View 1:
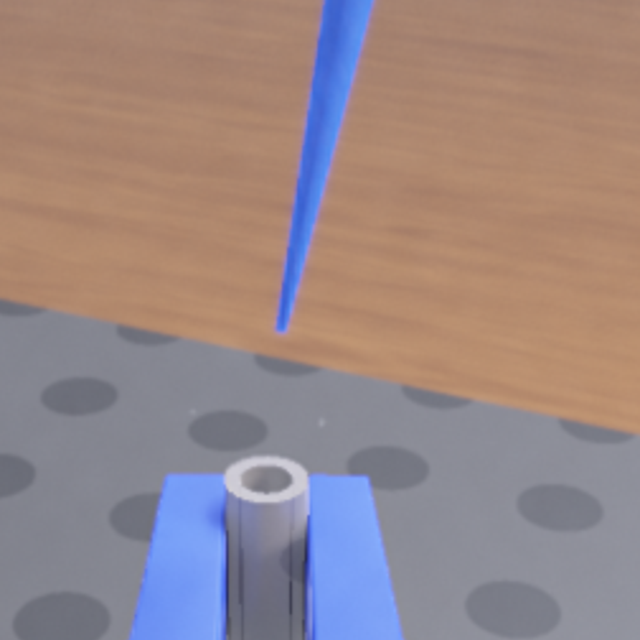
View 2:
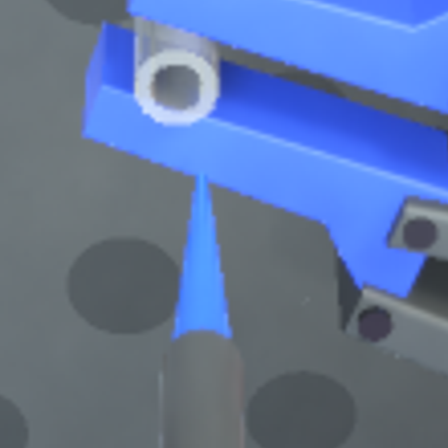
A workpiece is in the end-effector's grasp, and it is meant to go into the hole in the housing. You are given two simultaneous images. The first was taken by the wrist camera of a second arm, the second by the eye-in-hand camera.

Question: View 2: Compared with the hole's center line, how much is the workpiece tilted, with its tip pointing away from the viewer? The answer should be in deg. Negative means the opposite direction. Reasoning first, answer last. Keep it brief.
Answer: If it were straight, the workpiece would be seen about 32° from end-on
It's seen about 21° from end-on
Its back end leans 32 - 21 = 11° toward the viewer, so its tip points away from the viewer
Answer: 11
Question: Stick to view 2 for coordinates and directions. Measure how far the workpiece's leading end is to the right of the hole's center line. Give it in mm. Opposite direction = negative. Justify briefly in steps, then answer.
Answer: Tip at (201, 177), hole at (176, 88)
Gap along the axis ≈ 20.8 mm
Pushed straight in, it lands at (200, 83)
Its miss has a component of 23.6 px to the right
Scale that way ≈ 8.38 px/mm
Offset = 23.6 / 8.38 = 2.8 mm
Answer: 2.8
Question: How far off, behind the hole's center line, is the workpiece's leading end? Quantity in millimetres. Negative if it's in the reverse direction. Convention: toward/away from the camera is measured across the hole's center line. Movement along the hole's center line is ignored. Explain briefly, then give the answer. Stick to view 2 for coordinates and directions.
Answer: View 2: tip at (201, 177), hole at (176, 88)
View 1: tip at (280, 330), hole at (266, 479)
Let g be the gap along the axis, d the offset away from view 2's camera, and s the offset to the right in view 2
s ≈ 2.8 mm
In view 2 it looks 9.9 mm out along the axis: 0.5 g + 0.87 d - 0.01 s = 9.9
In view 1 it looks 16.3 mm out along the axis: 0.84 g - 0.18 d - 0.51 s = 16.3
Solving: g = 21.0 mm, d = -0.6 mm
Answer: -0.6
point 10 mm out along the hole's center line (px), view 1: (266, 405)
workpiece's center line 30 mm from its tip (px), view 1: (337, 54)
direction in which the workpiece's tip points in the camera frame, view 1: [-0.18, 0.85, 0.49]
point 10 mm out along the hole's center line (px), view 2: (176, 132)
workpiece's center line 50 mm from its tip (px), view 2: (201, 369)
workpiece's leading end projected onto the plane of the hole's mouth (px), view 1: (279, 490)
